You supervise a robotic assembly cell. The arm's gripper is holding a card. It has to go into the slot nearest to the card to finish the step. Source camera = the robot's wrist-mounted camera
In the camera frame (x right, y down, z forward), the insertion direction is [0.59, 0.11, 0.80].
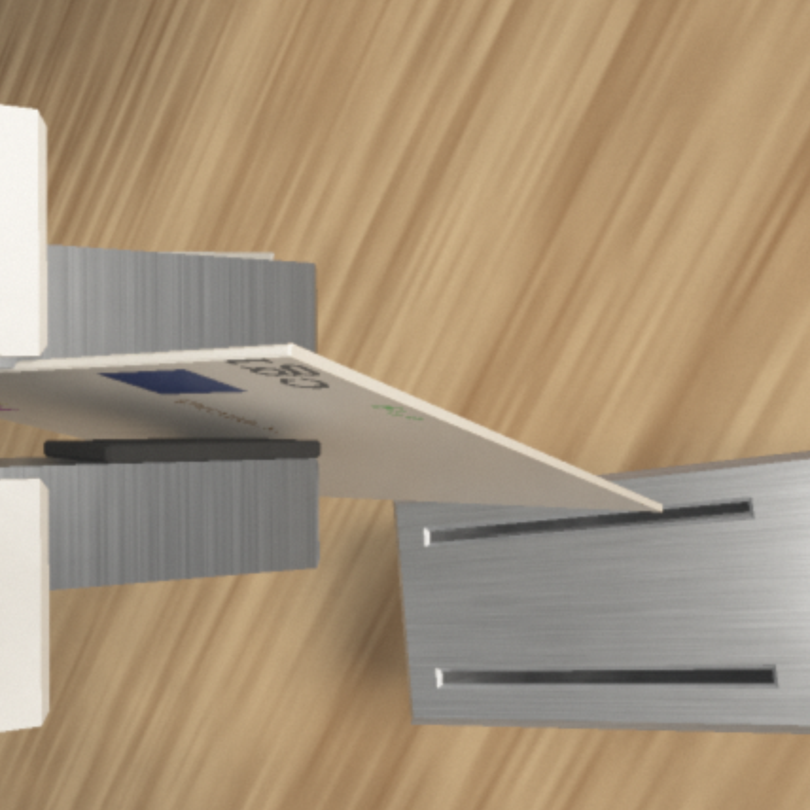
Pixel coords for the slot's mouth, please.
(574, 523)
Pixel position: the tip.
(473, 500)
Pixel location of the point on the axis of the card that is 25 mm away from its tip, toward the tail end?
(388, 475)
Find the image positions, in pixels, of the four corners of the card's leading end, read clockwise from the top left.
(327, 491), (652, 504), (652, 511), (326, 497)
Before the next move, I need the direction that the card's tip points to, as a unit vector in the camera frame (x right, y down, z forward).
[0.60, 0.20, 0.77]
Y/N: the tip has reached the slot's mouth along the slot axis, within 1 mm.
no
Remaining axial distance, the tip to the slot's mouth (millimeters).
34.2 mm
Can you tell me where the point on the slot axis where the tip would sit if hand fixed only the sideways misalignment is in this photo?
(493, 518)
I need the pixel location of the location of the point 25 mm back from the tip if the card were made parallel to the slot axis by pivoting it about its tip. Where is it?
(391, 492)
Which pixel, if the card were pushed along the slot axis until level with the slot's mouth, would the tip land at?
(556, 508)
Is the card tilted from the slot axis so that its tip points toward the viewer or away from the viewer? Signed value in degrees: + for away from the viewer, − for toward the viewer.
-1
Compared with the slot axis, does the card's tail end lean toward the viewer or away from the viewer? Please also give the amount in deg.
1 deg away
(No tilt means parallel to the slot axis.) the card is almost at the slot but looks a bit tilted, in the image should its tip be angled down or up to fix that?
its tip should be angled up.
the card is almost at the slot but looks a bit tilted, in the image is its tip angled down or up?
its tip is angled down.
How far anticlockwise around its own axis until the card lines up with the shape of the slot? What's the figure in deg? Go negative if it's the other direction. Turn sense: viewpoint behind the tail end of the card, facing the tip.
+8
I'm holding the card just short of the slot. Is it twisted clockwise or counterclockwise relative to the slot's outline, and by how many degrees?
Clockwise, 8 degrees.
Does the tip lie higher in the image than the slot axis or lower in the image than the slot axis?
higher
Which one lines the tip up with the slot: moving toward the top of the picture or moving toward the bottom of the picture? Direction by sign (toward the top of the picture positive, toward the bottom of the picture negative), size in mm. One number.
-2.3
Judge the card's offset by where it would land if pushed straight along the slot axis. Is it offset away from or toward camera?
Away
